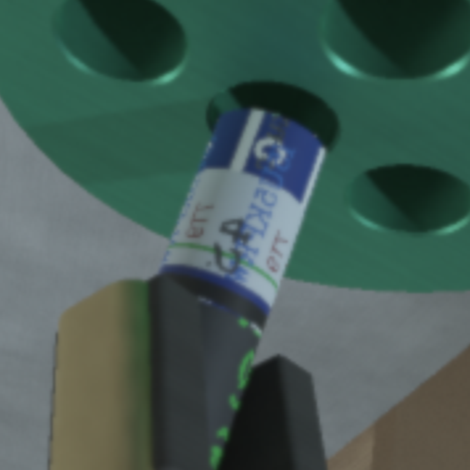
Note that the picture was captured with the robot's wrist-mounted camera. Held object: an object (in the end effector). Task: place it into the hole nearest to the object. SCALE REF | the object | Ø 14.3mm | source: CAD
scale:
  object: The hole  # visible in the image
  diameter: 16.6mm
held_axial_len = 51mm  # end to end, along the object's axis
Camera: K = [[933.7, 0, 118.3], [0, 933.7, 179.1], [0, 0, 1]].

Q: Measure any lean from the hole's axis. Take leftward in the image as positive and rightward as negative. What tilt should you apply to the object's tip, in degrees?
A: 9°
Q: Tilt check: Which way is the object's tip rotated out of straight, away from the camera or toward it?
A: The tip is rotated 12° toward the camera.
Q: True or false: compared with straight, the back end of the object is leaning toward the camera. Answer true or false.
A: false
